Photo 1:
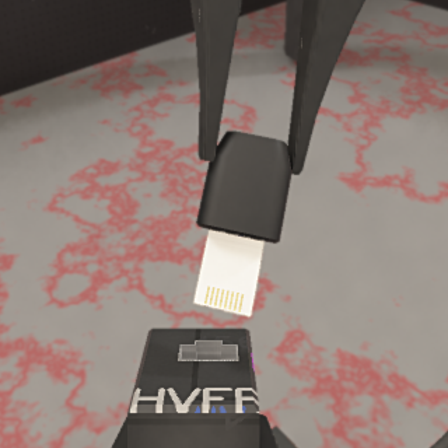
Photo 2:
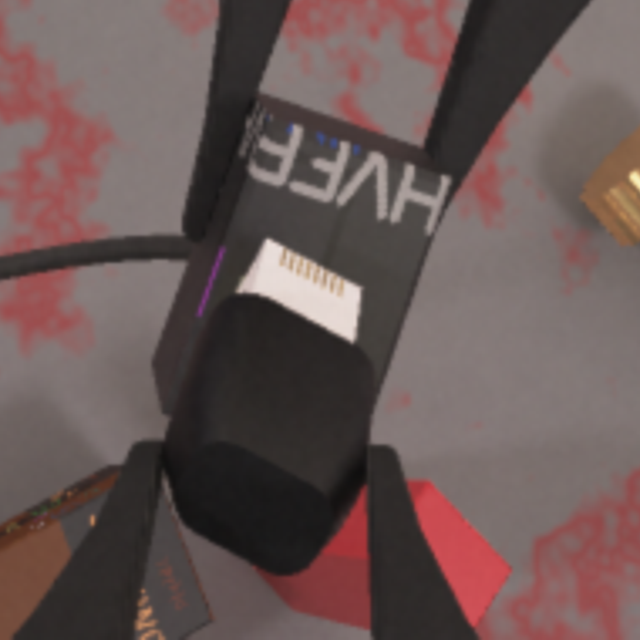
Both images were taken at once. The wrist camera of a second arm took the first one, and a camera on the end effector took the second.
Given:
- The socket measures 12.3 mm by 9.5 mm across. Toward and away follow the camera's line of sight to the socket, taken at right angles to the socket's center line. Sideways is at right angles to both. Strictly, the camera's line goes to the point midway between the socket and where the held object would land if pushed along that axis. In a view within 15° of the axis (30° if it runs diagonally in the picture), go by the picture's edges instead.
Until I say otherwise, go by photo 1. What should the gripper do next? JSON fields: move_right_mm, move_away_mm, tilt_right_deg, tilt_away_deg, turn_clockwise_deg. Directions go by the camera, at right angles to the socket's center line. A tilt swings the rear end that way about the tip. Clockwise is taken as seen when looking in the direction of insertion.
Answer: {"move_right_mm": -3.0, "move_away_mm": 8.2, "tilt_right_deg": -12, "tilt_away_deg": -16, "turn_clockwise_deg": -6}
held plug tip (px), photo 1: [222, 309]
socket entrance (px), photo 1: [208, 352]
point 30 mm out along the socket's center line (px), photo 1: [208, 215]
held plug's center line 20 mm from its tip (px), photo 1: [242, 211]
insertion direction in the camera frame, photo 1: [0.00, 1.00, 0.00]
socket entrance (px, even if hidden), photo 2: [281, 325]
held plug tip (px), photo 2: [300, 287]
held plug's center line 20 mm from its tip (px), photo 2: [277, 397]
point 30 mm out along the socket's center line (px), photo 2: [332, 440]
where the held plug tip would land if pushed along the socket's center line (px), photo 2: [281, 249]
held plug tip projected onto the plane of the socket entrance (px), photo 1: [222, 370]

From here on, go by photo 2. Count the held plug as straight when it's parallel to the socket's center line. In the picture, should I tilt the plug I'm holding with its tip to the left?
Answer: Yes
